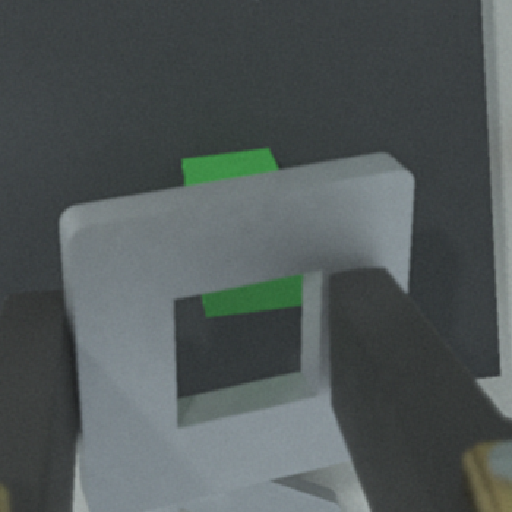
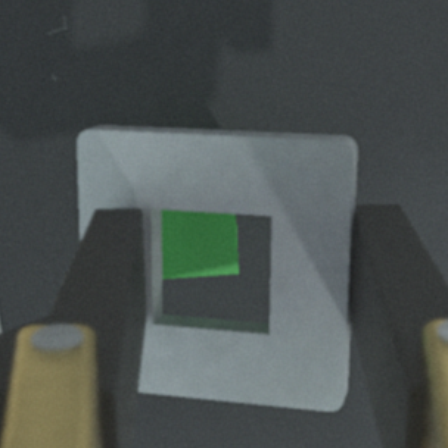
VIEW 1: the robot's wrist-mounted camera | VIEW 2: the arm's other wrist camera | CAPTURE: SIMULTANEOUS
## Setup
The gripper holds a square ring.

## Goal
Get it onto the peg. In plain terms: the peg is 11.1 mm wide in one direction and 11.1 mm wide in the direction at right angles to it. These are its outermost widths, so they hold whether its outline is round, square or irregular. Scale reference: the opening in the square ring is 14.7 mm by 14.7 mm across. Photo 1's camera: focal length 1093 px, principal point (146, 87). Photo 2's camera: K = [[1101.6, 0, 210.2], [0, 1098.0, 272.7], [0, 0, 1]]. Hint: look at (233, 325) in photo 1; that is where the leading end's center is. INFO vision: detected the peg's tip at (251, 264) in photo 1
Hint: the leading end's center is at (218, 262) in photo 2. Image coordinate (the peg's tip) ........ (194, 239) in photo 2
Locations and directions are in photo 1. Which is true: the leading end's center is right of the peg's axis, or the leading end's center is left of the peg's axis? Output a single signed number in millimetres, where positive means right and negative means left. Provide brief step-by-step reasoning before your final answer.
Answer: Leading end at (233, 325), peg at (251, 264)
Gap along the axis ≈ 11.1 mm
Pushed straight on, it lands at (222, 279)
Its miss has a component of 31.9 px left
Scale that way ≈ 9.23 px/mm
Offset = 31.9 / 9.23 = 3.5 mm
So: -3.5
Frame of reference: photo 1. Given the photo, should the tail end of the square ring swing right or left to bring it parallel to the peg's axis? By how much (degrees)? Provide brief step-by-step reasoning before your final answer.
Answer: Leading end at (233, 325)
10 mm back along its center line: (272, 387)
If it were straight, that would be at (245, 375)
The difference has a component of 22.8 px right
At about 11.1 px/mm, that's 22.8 / 11.1 = 2.1 mm
Its tail end leans asin(2.1 / 10) = 12° that way, so its leading end points left
So: 12° left
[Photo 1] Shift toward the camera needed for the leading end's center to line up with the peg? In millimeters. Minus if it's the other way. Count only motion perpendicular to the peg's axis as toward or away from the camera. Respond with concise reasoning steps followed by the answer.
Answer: Photo 1: leading end at (233, 325), peg at (251, 264)
Photo 2: leading end at (218, 262), peg at (194, 239)
Let g be the gap along the axis, d the offset away from photo 1's camera, and s the offset to the right in photo 1
s ≈ -3.5 mm
In photo 1 it looks 5.2 mm out along the axis: 0.41 g + 0.91 d + 0.03 s = 5.2
In photo 2 it looks 2.8 mm out along the axis: 0.4 g - 0.89 d + 0.23 s = 2.8
Solving: g = 11.0 mm, d = 0.9 mm
So: 0.9
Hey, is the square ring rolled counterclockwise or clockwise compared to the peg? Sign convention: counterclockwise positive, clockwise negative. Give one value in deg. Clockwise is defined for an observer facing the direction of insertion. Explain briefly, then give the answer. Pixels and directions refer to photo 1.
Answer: Across its leading end, its midline runs from (69, 359) to (385, 294)
Matched to the peg, that would run from (70, 368) to (385, 285)
So it's rolled about 3° clockwise
So: -3
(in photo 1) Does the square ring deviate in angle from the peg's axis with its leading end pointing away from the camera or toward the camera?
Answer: toward
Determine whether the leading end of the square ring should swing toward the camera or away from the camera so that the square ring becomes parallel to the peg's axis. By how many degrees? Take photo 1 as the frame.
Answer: 12° away
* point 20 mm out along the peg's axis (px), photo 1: (278, 351)
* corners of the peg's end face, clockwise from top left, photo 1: (194, 222), (297, 209), (306, 304), (206, 317)
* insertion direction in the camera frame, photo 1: [-0.03, -0.24, 0.97]
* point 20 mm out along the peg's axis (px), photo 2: (192, 307)
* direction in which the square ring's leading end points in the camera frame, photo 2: [0.25, -0.27, 0.93]
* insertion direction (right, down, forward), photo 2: [0.00, -0.43, 0.90]
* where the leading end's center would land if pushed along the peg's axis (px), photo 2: (218, 227)
